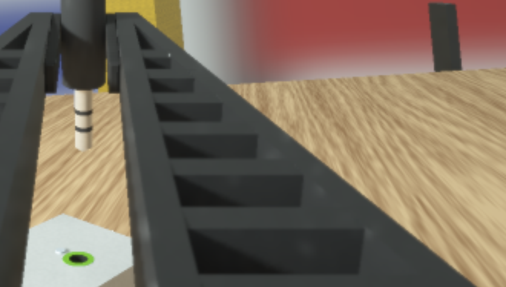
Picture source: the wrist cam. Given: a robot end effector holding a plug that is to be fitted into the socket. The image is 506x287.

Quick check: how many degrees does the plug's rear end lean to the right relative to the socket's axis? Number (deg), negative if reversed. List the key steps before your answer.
Tip at x=83, y=147
20 mm back along its center line: x=83, y=52
If it were straight, that would be at x=85, y=46
The difference has a component of 2.1 px to the left
At about 5.27 px/mm, that's 2.1 / 5.27 = 0.4 mm
Its rear end leans asin(0.4 / 20) = 1° that way, so its tip points to the right
Final answer: -1
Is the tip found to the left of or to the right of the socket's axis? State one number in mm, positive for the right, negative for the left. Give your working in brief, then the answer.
Tip at x=83, y=147, socket at x=78, y=258
Gap along the axis ≈ 22.6 mm
Pushed straight in, it lands at x=81, y=259
Its miss has a component of 3.6 px to the right
Scale that way ≈ 5.04 px/mm
Offset = 3.6 / 5.04 = 0.7 mm
Final answer: +0.7
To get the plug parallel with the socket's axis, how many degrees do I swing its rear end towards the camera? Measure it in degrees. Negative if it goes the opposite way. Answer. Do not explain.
-12
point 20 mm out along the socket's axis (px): x=80, y=160
